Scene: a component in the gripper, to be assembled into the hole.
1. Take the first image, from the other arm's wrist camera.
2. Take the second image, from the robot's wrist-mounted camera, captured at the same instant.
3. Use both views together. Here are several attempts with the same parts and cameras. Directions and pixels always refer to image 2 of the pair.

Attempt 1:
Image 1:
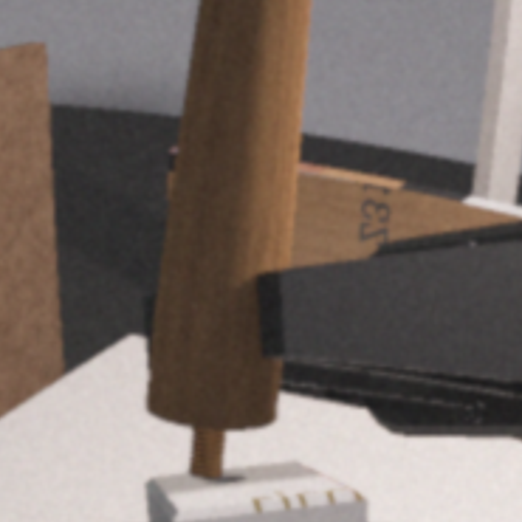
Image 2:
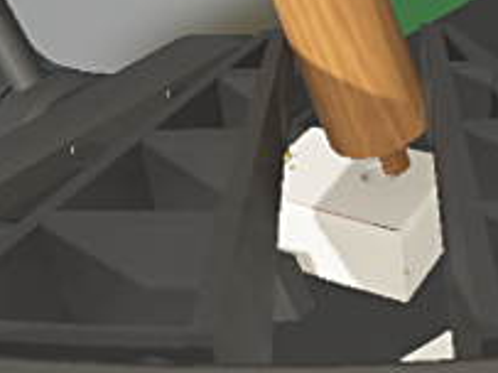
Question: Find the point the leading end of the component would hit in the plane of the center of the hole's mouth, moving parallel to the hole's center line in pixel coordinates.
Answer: (398, 170)

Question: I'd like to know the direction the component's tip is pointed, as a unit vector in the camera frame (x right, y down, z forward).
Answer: [0.31, 0.85, 0.44]

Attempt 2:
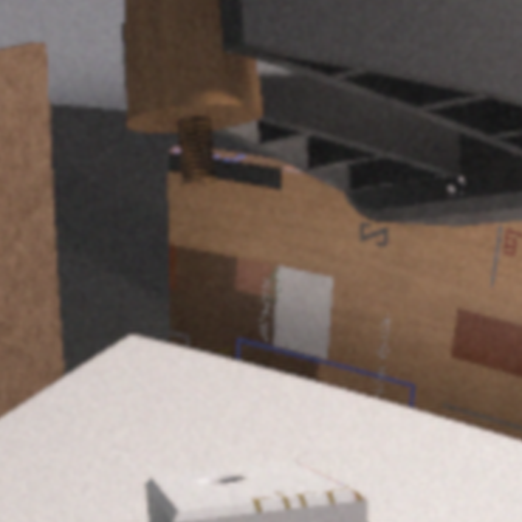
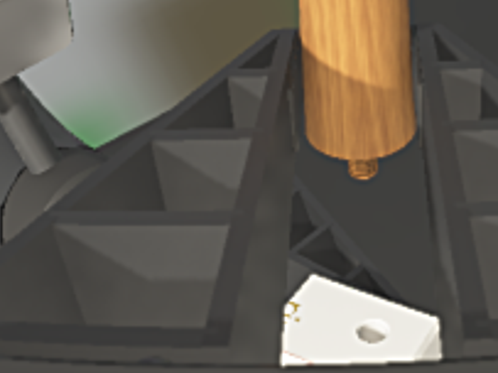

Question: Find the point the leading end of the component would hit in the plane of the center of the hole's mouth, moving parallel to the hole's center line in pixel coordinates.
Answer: (372, 330)

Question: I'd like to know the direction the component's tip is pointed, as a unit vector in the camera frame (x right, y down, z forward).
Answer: [0.01, 0.88, 0.48]

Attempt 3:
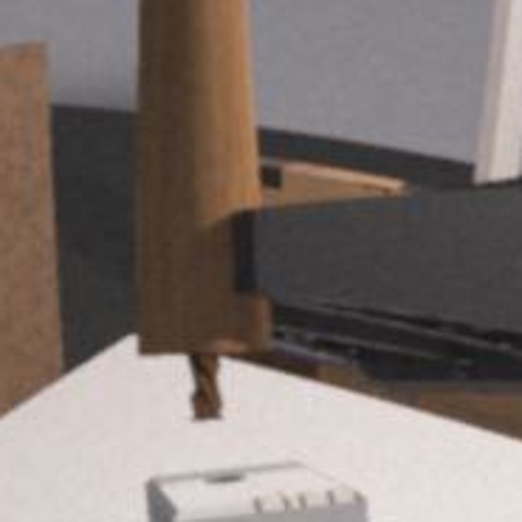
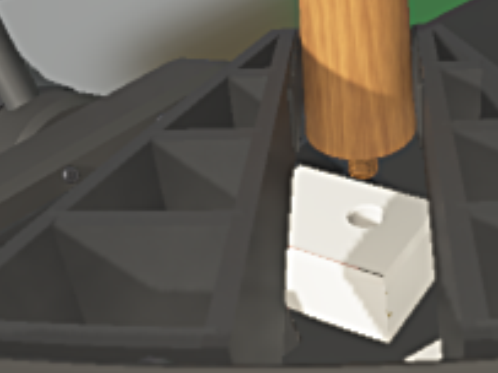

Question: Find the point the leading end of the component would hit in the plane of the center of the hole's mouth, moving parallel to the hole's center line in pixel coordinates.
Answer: (365, 210)

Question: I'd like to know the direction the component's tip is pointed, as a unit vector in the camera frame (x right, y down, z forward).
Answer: [0.01, 0.88, 0.48]

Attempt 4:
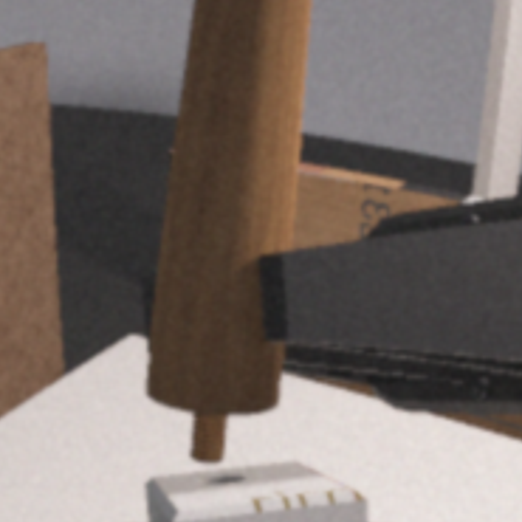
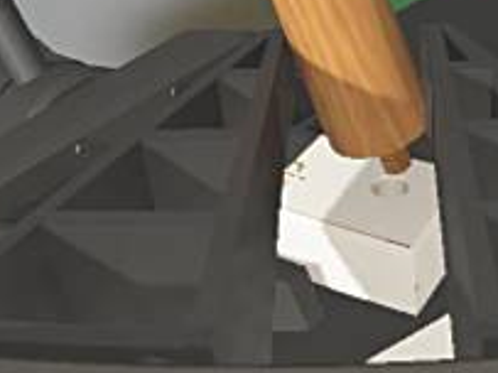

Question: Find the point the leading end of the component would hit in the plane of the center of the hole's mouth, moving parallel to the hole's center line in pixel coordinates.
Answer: (399, 181)

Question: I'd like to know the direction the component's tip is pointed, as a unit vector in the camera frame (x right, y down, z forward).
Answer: [0.31, 0.84, 0.44]

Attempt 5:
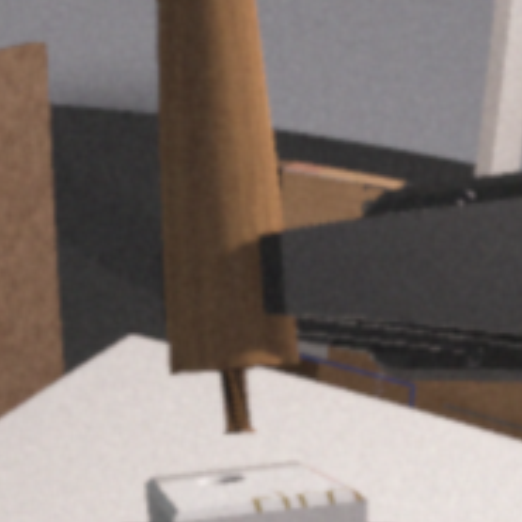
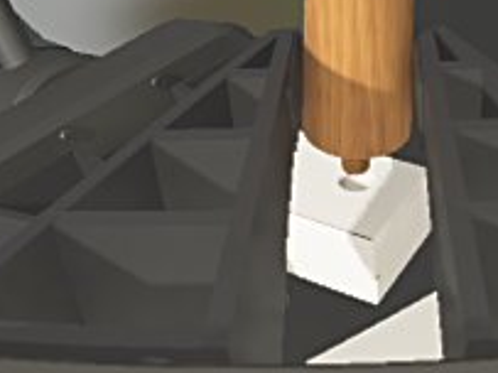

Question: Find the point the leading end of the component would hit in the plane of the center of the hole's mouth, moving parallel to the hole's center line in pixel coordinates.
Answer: (357, 194)

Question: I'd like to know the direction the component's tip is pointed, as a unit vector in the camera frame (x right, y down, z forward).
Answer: [-0.05, 0.86, 0.51]
